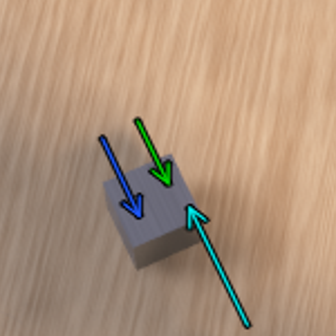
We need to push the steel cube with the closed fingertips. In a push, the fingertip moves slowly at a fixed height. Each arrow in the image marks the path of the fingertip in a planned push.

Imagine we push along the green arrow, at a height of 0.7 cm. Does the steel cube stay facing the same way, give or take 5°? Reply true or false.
false
